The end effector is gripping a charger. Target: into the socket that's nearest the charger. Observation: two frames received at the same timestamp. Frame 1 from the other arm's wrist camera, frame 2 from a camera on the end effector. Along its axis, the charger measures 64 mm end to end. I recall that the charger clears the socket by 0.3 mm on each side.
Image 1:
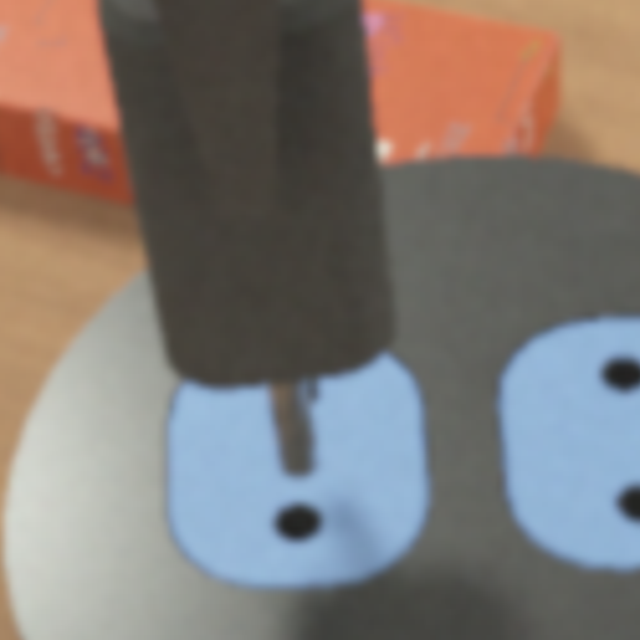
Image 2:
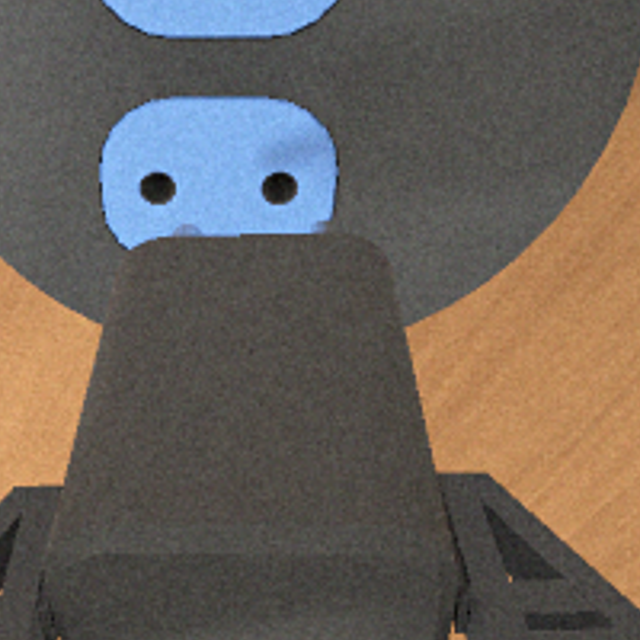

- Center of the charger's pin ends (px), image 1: (293, 401)
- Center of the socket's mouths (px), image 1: (296, 456)
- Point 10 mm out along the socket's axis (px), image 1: (290, 399)
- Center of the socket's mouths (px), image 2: (218, 188)
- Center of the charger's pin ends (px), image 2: (255, 233)
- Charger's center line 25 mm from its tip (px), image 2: (253, 342)
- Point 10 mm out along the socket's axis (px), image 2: (218, 218)
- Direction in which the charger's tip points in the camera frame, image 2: [0.07, -0.56, 0.82]
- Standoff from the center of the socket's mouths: 15.6 mm
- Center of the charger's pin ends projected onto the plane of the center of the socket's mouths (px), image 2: (251, 184)
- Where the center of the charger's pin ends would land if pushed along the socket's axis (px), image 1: (302, 491)

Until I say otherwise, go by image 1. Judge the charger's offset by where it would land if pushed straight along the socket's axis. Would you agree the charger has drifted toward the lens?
Yes

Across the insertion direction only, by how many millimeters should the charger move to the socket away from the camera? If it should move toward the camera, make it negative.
+5.1 mm

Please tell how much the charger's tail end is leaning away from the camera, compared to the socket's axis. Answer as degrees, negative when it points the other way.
3

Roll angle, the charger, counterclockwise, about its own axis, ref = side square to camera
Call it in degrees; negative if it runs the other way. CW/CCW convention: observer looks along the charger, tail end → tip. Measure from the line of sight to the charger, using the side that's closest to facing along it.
-2

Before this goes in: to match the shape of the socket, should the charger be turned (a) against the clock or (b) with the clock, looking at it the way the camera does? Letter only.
b

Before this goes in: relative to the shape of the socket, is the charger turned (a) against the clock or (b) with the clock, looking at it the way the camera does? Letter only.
a

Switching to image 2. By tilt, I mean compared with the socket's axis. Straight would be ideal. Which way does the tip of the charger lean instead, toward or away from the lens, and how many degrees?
Toward the lens, 2°

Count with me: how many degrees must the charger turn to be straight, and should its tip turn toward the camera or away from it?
2 degrees, away from the camera.

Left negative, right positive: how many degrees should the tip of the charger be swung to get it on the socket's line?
-3°

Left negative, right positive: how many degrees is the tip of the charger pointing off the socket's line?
3°
